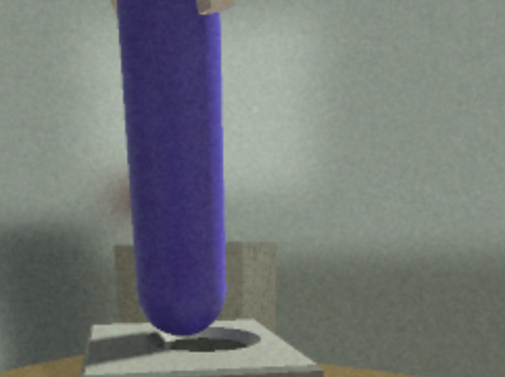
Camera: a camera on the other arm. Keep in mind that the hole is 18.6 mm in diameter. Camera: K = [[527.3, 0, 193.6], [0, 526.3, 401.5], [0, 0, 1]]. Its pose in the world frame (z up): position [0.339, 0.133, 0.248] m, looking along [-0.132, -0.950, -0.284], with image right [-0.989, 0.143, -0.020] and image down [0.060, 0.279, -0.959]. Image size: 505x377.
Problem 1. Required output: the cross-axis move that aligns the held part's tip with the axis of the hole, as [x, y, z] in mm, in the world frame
[-3.5, 2.3, -0.1]
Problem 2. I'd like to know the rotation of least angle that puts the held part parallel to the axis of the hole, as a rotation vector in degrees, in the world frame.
[-2, -2, 0]
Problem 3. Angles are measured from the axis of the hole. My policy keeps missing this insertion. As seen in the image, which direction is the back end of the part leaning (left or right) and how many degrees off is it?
Left, 2 degrees
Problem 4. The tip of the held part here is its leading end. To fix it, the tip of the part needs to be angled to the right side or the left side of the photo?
It needs to be angled to the left side.
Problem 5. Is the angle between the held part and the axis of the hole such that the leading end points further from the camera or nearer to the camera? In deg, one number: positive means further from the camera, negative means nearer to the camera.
-2
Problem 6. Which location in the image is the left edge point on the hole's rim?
(154, 338)
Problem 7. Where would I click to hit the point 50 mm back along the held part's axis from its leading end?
(170, 42)
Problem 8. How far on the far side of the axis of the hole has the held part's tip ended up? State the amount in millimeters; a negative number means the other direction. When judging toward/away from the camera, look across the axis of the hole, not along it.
2
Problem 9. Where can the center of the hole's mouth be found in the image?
(202, 337)
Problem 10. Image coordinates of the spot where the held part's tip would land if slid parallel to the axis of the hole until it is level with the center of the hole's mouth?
(183, 336)
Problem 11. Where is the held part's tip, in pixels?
(183, 335)
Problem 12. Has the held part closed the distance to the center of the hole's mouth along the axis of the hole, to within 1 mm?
yes
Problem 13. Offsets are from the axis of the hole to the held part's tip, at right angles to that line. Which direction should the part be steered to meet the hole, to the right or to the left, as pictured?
It should be steered to the right.
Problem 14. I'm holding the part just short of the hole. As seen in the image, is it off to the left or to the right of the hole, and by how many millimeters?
To the left, 4 mm
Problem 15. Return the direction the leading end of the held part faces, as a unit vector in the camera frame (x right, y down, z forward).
[0.04, 0.95, 0.30]
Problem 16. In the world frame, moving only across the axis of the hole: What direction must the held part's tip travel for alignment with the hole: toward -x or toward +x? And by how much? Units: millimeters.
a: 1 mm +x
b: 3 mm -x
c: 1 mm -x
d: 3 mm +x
b
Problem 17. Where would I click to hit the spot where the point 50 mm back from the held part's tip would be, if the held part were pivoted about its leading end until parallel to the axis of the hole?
(179, 38)
